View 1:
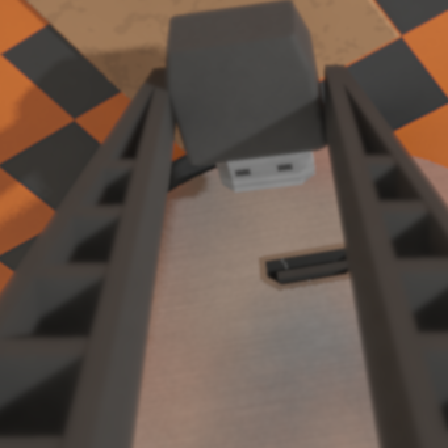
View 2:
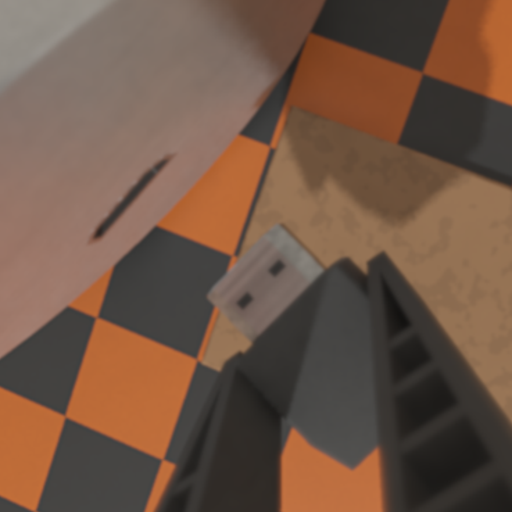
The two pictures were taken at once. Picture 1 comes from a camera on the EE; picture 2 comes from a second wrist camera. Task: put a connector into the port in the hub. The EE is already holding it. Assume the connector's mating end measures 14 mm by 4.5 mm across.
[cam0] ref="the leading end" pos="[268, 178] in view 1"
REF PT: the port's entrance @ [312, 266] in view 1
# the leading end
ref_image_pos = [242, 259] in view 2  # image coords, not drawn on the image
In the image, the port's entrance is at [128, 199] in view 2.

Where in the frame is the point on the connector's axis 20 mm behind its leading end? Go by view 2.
[348, 367]
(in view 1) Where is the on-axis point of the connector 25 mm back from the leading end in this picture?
[236, 52]
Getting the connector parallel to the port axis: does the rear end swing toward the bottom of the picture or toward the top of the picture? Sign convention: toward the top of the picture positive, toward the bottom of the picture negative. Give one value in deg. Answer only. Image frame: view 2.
1
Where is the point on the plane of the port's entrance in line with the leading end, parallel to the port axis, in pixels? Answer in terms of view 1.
[286, 245]
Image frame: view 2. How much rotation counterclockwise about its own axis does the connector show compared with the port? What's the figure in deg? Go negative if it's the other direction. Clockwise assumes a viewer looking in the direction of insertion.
-3
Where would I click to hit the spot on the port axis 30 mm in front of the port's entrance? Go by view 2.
[291, 362]
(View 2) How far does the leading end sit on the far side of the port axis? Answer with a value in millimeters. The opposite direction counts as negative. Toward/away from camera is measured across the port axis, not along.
3
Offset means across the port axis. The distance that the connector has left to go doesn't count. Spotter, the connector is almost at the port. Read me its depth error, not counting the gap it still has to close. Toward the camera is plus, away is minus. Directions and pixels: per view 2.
-3 mm
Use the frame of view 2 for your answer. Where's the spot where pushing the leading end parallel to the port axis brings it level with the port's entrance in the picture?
[159, 177]
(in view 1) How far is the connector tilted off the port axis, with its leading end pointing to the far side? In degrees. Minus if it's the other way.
1
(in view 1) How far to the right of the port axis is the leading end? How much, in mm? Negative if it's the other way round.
-3
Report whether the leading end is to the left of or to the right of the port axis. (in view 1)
Left
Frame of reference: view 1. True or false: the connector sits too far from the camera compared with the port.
True
